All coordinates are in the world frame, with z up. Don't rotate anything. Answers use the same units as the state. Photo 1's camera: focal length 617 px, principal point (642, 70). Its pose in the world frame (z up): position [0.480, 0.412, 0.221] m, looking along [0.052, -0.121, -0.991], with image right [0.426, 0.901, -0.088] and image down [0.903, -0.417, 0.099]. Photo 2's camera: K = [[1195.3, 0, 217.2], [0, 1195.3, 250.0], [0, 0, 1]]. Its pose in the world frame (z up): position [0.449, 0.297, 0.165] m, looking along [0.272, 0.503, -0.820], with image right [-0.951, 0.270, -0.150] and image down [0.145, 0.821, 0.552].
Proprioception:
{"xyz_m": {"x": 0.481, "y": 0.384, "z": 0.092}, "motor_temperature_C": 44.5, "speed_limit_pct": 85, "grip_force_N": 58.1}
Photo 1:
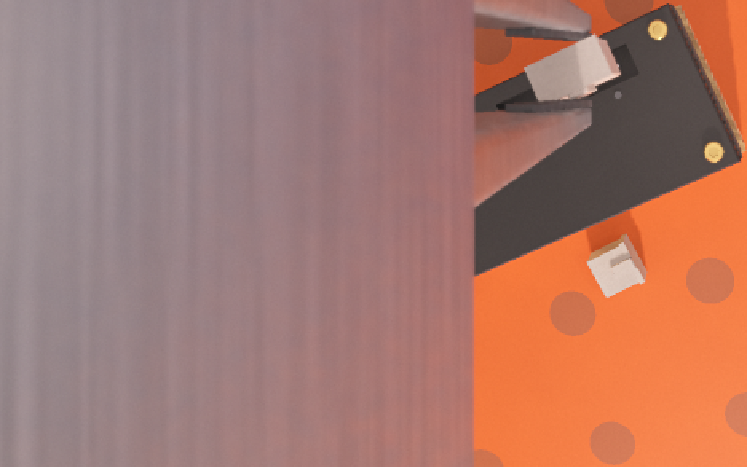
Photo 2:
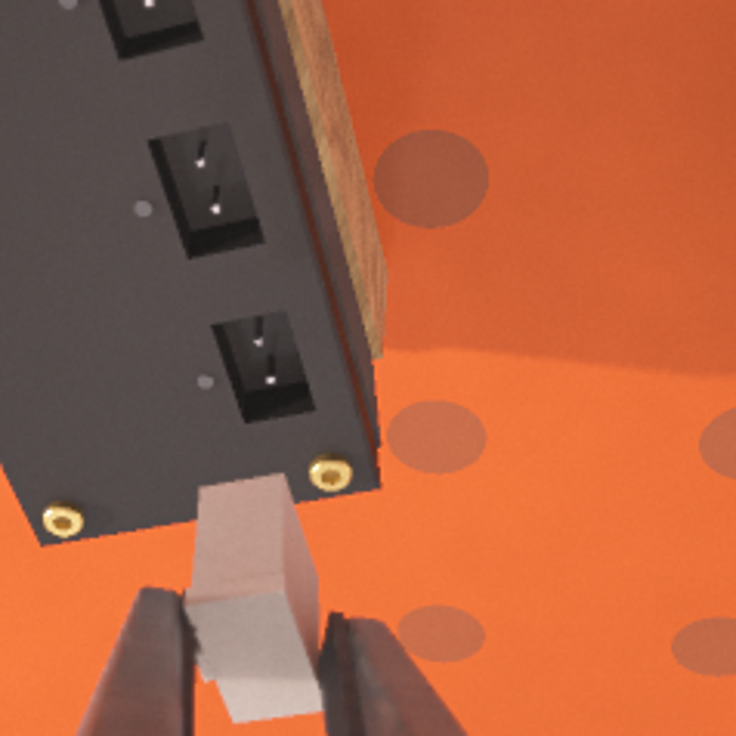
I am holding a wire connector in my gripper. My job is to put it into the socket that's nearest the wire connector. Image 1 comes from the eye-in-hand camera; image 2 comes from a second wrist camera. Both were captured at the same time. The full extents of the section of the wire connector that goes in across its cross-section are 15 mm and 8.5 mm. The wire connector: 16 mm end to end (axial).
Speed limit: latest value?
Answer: 85%
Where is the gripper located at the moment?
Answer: {"x": 0.481, "y": 0.384, "z": 0.092}
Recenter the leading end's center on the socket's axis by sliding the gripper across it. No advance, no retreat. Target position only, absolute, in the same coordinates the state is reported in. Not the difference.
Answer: {"x": 0.481, "y": 0.384, "z": 0.092}
